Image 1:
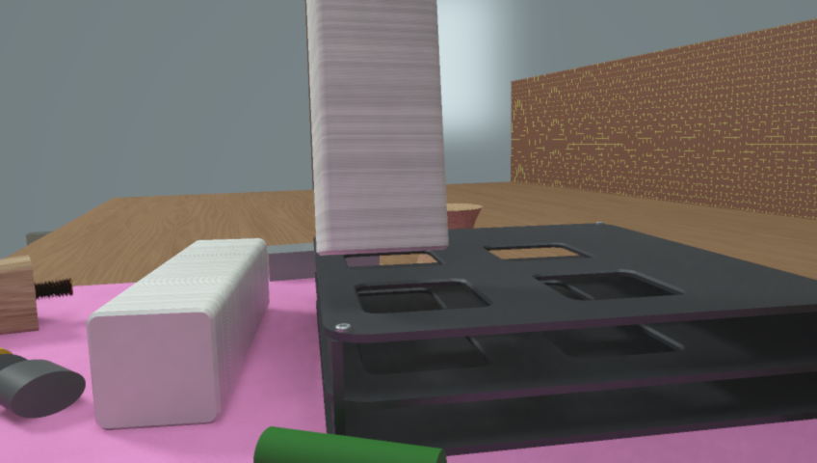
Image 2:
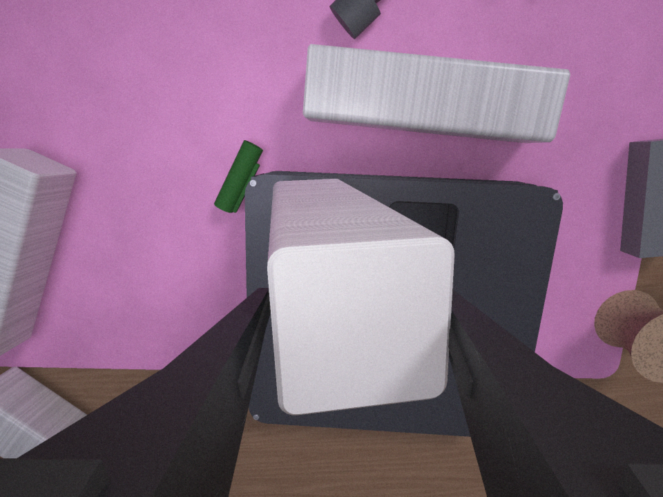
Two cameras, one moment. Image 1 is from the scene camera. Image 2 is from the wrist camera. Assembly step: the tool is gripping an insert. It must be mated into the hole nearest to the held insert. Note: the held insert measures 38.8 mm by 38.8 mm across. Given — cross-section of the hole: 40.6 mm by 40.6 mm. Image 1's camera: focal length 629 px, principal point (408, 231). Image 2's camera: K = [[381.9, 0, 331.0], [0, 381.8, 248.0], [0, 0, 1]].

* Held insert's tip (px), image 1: (379, 252)
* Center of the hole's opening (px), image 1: (419, 294)
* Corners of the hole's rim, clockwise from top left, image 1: (355, 284), (462, 278), (494, 305), (365, 313)
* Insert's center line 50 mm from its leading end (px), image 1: (372, 104)
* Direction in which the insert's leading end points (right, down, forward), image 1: [0.05, 1.00, -0.03]
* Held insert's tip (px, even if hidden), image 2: (309, 214)
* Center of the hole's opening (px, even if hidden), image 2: (310, 231)
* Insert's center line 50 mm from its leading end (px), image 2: (318, 233)
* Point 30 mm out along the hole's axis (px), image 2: (305, 243)
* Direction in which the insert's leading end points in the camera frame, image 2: [-0.14, -0.26, 0.96]
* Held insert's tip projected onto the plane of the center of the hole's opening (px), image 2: (311, 210)
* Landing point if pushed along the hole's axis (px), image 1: (380, 296)
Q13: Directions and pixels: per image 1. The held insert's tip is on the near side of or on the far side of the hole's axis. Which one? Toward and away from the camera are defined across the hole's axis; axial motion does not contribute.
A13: Near side
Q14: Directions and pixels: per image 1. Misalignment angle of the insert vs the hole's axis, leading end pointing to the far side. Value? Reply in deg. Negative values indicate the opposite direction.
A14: -10
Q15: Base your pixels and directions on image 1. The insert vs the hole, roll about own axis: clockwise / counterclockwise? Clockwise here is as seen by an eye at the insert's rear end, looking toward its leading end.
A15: Counterclockwise
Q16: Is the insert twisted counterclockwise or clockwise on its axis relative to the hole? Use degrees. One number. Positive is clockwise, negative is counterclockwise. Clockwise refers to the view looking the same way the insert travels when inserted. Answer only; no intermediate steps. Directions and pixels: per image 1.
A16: -4
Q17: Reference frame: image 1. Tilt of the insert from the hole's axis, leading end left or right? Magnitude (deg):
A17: Right, 1°
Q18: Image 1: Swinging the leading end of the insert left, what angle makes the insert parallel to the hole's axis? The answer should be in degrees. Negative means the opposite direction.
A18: 1
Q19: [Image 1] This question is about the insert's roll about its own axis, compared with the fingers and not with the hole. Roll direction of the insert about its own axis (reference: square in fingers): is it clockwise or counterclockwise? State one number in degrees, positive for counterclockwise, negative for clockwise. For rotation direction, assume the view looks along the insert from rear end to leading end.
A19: 0
